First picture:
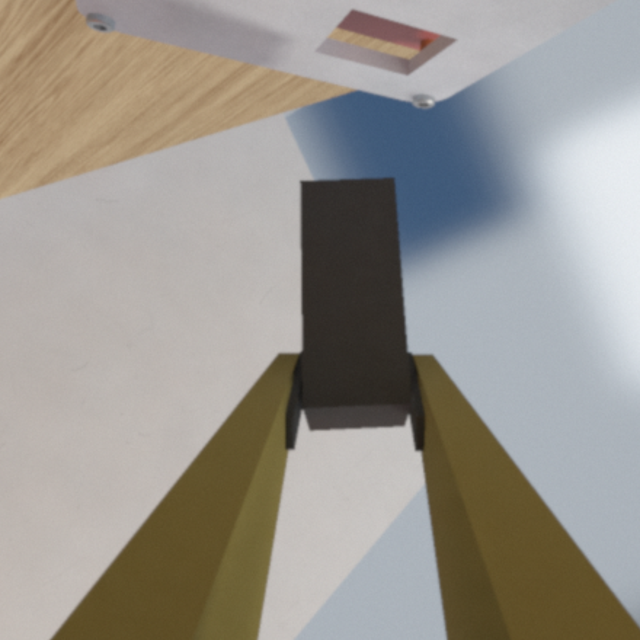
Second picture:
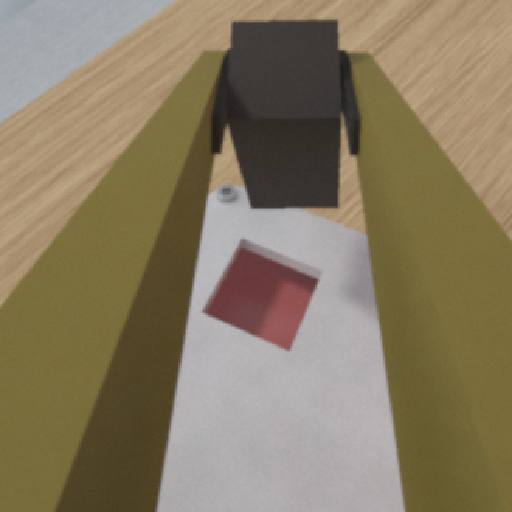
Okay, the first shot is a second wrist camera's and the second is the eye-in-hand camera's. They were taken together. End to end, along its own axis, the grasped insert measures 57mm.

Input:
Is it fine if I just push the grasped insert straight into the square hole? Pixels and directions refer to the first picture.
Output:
No. Tilt the grasped insert's back end 7 degrees left and 21 degrees away from the camera, pivoting on its tip. Twist it 22 degrees clockwise, as seen from its back end. Move the grasped insert 5 mm right and 15 mm toward the camera. Then push it straight in.
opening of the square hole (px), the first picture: [383, 45]
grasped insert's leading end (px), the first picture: [347, 203]
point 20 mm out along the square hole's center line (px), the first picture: [375, 126]
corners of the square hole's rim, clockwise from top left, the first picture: [352, 8], [458, 39], [407, 75], [314, 51]
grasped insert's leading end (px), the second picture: [294, 166]
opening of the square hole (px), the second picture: [264, 291]
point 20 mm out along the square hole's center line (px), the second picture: [269, 248]
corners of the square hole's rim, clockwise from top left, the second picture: [241, 238], [322, 271], [289, 351], [201, 312]
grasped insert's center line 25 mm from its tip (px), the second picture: [290, 129]
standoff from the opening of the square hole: 37 mm
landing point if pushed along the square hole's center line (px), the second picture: [283, 248]
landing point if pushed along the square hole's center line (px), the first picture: [360, 67]
